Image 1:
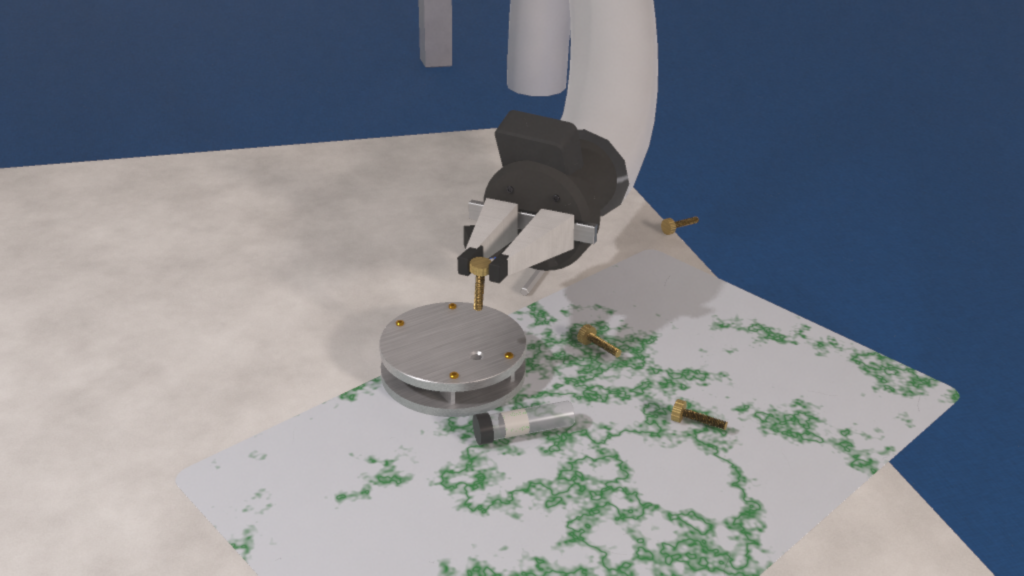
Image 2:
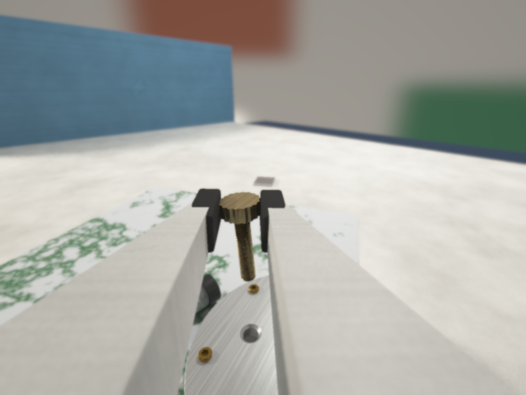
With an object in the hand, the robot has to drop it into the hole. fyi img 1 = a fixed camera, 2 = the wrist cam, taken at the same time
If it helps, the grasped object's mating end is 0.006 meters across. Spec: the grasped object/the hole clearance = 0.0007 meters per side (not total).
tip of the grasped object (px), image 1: (478, 308)
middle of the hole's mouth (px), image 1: (476, 355)
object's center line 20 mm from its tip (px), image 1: (480, 281)
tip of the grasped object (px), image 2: (248, 276)
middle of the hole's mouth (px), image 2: (250, 333)
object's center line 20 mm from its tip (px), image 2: (243, 234)
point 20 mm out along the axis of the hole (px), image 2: (249, 301)
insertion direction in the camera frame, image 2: [0.00, 0.92, 0.40]
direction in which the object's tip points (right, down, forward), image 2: [0.06, 0.92, 0.40]
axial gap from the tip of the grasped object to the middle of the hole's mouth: 35 mm
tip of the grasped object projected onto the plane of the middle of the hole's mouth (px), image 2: (250, 337)
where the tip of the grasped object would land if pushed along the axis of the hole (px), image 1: (477, 354)

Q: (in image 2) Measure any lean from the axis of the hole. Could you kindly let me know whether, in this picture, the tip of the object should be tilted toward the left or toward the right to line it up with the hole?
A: The tip should be tilted toward the left.

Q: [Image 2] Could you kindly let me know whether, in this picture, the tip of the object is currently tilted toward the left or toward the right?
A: The tip is tilted toward the right.

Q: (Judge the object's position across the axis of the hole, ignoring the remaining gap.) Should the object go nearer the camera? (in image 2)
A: No

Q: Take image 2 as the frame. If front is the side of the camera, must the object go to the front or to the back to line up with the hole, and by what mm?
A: To the back, 2 mm.
